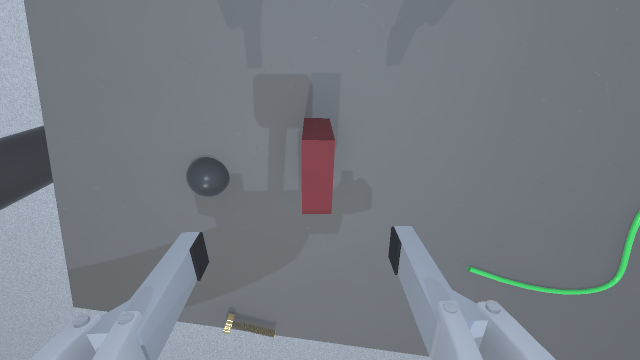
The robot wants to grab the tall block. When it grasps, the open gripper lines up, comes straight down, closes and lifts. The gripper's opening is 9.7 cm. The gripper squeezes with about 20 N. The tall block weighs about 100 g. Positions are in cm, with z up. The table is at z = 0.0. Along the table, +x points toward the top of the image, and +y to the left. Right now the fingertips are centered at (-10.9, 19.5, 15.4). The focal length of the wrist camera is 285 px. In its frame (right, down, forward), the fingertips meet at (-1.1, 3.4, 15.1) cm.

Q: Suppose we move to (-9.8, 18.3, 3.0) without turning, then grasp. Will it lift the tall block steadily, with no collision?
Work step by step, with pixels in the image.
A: Open fingertips: (262, 150) and (369, 147)
Their height above the table: 3.0 cm
Way in: clear.
The fingers overlap it by 4.3 cm from their tips.
Width at the pads: 2.5 cm
Once gripped, the pads press on it head-on.
Weight: about 100 g
Center of mass: (316, 162), 1.0 cm horizontally from the middle of where it's gripped
The pads can hold that.
Answer: Yes

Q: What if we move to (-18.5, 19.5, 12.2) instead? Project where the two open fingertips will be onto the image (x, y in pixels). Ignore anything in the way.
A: (237, 303) and (368, 298)

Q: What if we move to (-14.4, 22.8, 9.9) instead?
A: (193, 239) and (322, 235)

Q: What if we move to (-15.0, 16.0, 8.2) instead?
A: (287, 231) and (404, 228)

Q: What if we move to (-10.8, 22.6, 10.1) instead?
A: (186, 198) and (325, 194)
